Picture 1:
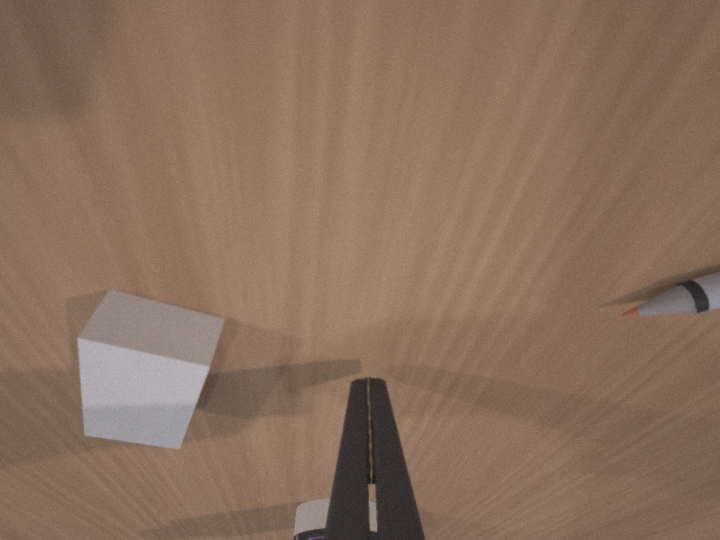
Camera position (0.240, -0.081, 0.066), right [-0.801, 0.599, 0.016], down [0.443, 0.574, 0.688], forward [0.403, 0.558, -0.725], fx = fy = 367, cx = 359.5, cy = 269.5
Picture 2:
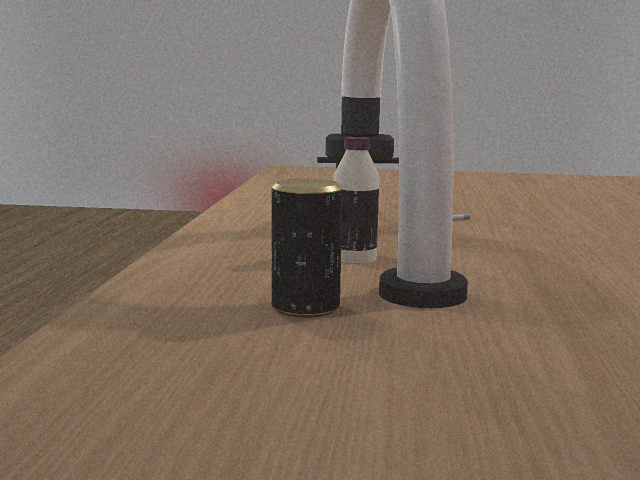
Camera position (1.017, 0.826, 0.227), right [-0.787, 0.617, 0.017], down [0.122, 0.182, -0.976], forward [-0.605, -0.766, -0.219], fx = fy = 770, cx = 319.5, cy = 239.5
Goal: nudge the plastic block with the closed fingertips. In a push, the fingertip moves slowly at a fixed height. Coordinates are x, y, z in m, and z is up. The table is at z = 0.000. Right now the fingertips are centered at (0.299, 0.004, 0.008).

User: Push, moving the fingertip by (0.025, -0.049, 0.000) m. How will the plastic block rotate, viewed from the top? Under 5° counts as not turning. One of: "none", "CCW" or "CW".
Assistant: CCW

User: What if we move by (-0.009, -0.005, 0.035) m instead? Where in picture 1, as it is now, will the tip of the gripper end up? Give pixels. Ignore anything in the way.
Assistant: (392, 505)

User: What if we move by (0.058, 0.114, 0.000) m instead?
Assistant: (403, 501)

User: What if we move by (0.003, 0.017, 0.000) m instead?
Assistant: (388, 406)

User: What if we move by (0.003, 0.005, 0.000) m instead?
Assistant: (369, 393)

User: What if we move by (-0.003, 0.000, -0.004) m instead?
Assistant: (375, 368)

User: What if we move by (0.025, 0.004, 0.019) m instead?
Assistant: (313, 472)

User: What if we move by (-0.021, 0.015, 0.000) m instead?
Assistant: (450, 381)

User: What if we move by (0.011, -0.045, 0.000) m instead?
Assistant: (229, 327)
